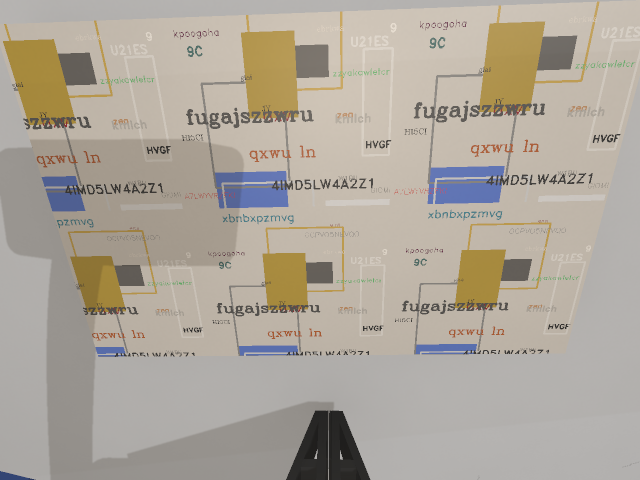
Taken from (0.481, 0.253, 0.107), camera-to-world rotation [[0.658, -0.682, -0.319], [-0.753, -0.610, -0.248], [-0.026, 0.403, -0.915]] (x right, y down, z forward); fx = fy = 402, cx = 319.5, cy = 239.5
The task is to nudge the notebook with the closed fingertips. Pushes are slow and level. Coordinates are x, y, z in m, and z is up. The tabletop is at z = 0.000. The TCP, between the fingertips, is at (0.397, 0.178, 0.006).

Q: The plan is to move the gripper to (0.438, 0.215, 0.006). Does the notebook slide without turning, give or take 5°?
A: Yes
